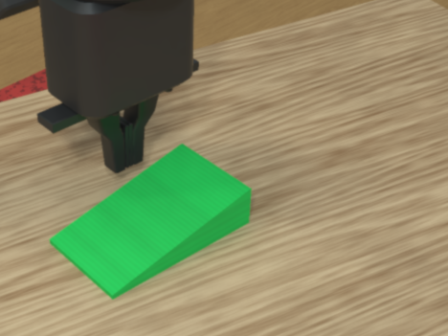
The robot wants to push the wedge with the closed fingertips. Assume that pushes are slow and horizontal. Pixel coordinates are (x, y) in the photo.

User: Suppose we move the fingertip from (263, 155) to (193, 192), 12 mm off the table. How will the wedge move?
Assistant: It slides along with almost no turn.
